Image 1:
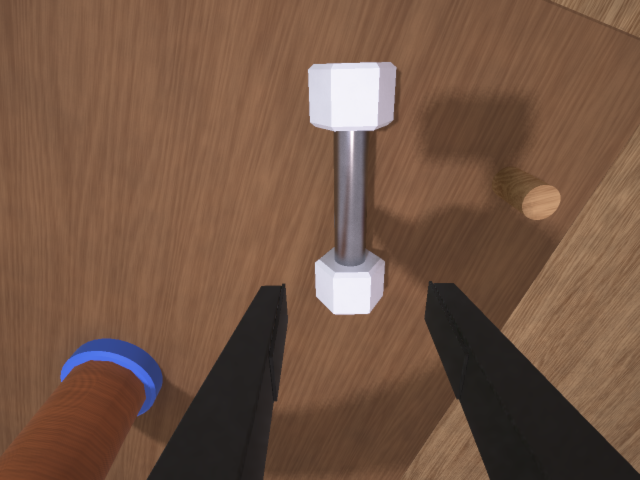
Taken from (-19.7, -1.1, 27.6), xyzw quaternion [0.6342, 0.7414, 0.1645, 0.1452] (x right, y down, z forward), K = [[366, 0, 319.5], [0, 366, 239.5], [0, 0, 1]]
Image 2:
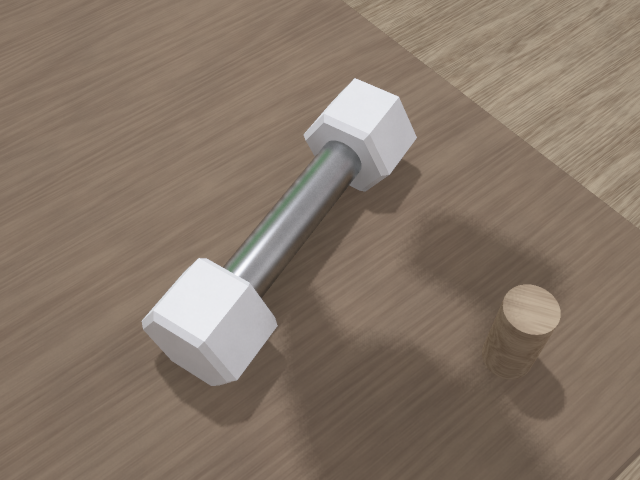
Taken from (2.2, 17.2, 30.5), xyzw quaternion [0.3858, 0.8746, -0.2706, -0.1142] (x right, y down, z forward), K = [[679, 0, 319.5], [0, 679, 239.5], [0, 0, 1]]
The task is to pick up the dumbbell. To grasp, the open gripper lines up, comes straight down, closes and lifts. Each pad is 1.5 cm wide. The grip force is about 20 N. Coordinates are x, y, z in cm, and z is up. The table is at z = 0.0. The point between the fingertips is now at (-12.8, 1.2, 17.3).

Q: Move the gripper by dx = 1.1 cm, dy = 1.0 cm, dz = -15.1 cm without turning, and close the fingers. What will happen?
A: It's held firmly, and lifts cleanly.

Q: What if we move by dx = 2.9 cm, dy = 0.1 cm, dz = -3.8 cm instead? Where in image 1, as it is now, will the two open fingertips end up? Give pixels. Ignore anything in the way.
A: (288, 305) and (389, 303)

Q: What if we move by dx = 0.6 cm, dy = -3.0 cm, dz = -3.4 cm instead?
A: (221, 258) and (332, 256)

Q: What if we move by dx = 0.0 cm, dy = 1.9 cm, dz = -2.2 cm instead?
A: (338, 275) and (457, 273)

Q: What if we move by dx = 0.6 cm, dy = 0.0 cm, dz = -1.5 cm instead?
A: (289, 291) and (412, 290)
